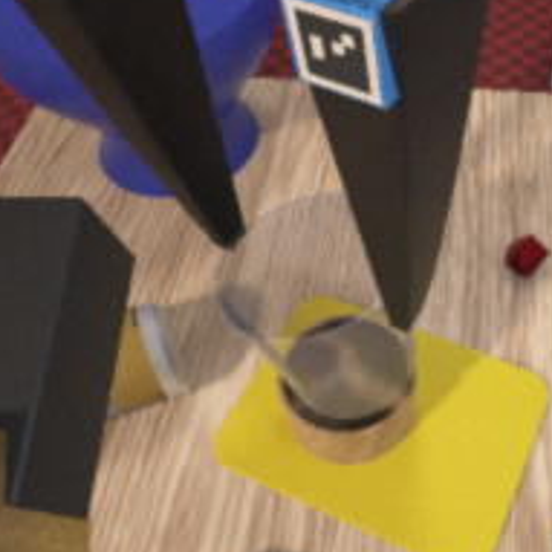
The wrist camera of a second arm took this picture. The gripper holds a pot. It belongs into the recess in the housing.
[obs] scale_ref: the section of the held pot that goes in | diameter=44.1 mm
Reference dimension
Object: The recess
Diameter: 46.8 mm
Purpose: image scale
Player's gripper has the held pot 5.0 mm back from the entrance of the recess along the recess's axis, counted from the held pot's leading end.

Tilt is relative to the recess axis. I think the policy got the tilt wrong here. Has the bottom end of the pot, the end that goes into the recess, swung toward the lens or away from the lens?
toward
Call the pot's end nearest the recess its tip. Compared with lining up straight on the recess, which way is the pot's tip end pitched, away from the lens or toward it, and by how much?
Toward the lens, 8.0°
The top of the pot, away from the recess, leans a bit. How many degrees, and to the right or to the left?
9.9° to the left
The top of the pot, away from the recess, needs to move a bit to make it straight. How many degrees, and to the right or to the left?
9.9° to the right
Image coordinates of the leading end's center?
(355, 364)
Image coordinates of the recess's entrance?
(346, 372)
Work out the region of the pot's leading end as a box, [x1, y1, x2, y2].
[296, 316, 416, 418]
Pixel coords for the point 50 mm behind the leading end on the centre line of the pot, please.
(314, 270)
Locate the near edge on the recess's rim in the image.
(354, 431)
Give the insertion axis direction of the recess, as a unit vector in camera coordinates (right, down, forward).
[0.00, 0.60, 0.80]
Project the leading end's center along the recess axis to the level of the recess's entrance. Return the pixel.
(356, 371)
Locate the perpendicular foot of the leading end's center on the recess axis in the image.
(345, 365)
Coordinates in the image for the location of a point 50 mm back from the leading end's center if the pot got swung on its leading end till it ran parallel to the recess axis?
(344, 281)
